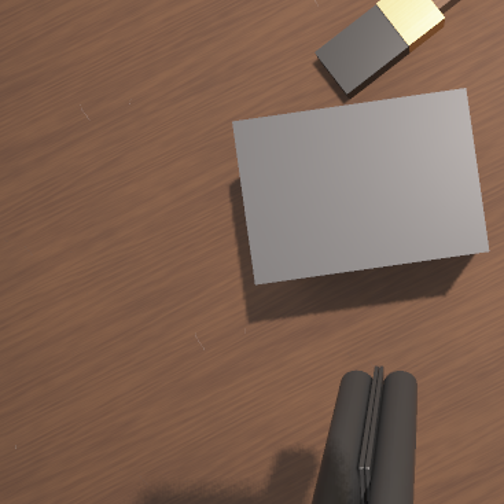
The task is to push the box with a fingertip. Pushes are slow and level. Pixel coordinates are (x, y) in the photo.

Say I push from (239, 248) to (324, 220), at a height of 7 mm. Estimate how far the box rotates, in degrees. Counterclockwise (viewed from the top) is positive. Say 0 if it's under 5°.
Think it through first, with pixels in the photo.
In the photo, it goes mostly right.
The center of mass is at (369, 194). Projected to the push's height, it's at (375, 200).
The push's line passes through the center of mass.
Pushing right, through the center of mass, slides it with almost no turn.
Answer: 0
